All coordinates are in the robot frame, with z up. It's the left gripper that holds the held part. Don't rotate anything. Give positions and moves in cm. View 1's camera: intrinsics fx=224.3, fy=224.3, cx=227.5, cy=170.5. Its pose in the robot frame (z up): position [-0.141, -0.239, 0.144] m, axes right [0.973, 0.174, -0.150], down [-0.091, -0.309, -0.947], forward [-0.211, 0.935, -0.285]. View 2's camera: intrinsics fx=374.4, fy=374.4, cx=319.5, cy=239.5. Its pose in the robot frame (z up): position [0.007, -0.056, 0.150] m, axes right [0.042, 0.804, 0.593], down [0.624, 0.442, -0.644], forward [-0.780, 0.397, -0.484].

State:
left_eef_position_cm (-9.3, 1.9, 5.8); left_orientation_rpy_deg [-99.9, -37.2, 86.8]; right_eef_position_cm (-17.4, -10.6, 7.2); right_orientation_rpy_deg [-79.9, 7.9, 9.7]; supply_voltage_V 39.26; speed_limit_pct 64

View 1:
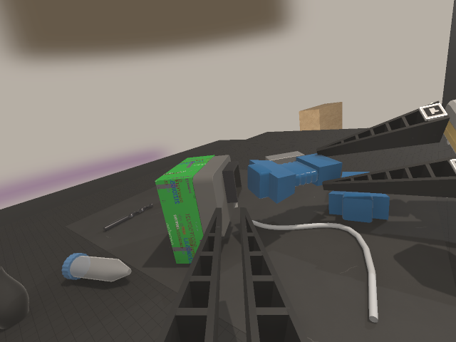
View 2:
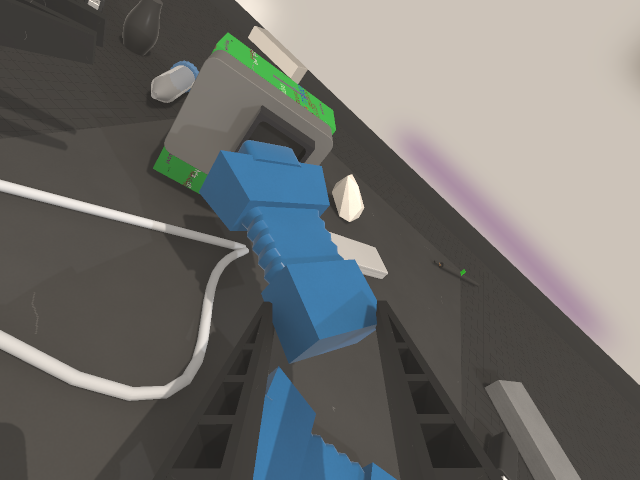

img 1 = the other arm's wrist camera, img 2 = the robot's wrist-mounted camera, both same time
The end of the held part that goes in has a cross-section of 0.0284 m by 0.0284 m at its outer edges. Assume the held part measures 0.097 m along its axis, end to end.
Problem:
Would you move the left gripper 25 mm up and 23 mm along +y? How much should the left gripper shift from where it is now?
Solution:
(0.0, 2.3, 2.5)
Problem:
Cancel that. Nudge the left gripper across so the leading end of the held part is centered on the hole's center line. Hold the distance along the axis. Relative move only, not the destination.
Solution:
(0.0, 0.7, 0.0)
